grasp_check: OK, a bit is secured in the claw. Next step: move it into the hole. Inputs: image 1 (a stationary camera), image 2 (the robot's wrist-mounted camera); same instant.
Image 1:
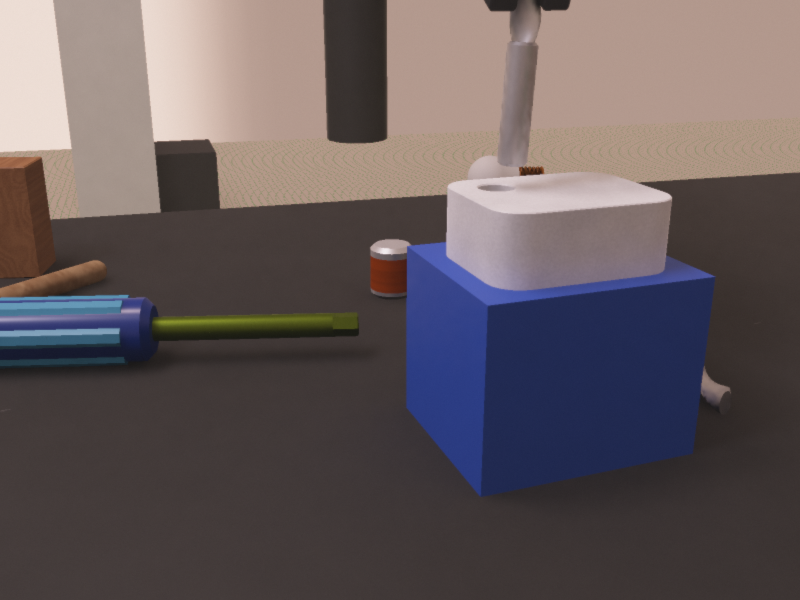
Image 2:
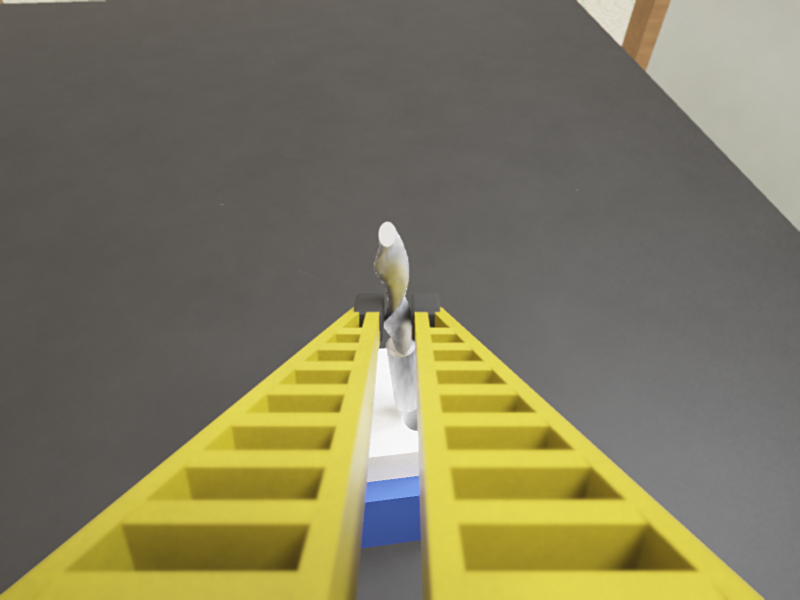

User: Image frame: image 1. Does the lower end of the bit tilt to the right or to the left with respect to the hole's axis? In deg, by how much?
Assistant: Left, 3°
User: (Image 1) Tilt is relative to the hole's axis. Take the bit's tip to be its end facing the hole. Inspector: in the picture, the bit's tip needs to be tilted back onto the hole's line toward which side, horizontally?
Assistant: Right
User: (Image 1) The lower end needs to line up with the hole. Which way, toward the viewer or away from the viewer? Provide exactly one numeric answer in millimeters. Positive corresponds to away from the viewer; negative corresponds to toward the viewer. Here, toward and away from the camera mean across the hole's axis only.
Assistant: 0.6
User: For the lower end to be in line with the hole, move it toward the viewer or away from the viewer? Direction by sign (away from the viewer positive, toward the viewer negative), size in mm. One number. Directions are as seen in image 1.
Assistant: 0.6
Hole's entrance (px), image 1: (496, 187)
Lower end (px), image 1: (511, 164)
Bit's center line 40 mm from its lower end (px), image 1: (524, 23)
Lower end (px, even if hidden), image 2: (407, 402)
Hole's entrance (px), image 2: (417, 416)
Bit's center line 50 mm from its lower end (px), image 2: (396, 311)
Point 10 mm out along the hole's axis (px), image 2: (418, 402)
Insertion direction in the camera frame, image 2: [0.01, 0.67, 0.74]
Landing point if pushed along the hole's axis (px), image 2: (407, 411)
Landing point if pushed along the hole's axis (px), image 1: (510, 188)
